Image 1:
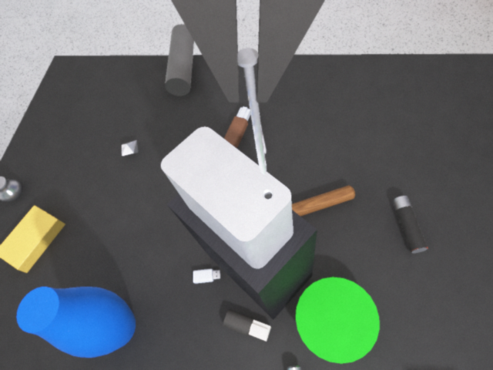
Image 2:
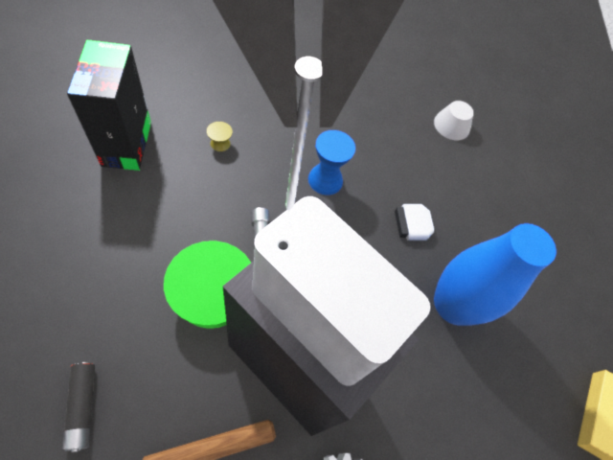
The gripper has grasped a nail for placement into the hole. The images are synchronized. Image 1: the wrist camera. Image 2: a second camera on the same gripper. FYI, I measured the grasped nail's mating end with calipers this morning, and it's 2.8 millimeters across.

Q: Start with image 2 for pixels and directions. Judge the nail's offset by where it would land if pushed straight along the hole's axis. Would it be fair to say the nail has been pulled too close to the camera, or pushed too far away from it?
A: pushed
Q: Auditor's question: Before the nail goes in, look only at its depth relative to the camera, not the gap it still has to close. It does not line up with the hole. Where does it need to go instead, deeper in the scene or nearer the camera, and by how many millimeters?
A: Nearer the camera, 1.6 mm
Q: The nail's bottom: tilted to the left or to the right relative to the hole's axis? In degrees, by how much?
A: Right, 1 degree
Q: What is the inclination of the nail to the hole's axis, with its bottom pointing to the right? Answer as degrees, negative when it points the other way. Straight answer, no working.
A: 1
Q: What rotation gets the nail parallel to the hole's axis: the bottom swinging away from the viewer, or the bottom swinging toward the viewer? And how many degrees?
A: Toward, 1 degree
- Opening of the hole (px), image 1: (268, 194)
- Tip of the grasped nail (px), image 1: (263, 174)
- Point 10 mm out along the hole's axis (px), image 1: (266, 185)
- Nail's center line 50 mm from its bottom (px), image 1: (251, 89)
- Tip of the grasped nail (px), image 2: (288, 211)
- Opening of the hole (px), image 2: (283, 244)
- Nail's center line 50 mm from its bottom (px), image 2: (304, 107)
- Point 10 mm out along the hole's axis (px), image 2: (285, 232)
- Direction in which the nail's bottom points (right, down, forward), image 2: [-0.11, 0.44, 0.89]
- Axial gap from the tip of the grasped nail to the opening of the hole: 22.4 mm
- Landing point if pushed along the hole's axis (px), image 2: (283, 241)
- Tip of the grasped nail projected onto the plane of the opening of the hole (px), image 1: (268, 197)
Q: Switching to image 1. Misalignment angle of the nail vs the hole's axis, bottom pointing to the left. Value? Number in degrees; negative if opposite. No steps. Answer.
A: 1
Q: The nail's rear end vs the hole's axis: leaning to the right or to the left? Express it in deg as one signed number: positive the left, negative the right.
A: -1
